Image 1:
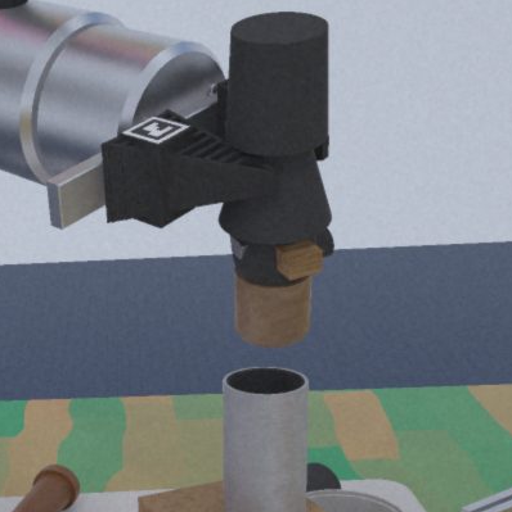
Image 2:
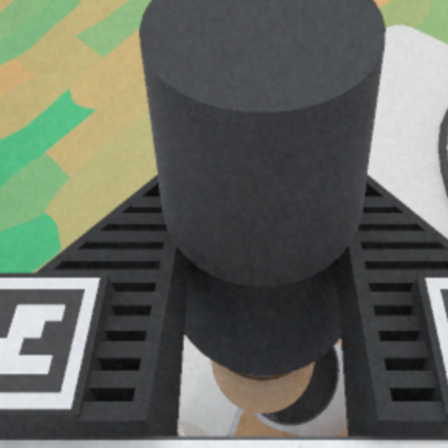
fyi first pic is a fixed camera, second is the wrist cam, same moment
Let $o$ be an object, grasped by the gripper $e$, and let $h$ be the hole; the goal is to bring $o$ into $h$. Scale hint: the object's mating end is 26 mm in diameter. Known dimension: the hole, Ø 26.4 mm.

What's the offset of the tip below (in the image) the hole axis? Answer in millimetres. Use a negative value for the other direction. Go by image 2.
0

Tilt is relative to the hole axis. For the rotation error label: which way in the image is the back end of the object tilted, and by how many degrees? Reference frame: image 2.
Right, 12.5°

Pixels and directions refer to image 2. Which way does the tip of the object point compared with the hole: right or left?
Left

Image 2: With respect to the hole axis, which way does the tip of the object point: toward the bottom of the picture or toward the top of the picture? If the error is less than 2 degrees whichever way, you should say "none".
down

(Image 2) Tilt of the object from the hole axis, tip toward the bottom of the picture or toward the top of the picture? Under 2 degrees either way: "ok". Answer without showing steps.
down
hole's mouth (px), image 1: [265, 380]
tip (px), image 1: [271, 327]
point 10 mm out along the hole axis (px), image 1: [265, 354]
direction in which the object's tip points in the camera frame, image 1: [0.12, 0.81, 0.57]
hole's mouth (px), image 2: [290, 367]
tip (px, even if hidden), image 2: [262, 357]
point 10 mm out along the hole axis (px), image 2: [283, 362]
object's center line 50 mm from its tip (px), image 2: [262, 262]
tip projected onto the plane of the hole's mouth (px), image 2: [277, 368]
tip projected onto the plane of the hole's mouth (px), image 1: [271, 378]
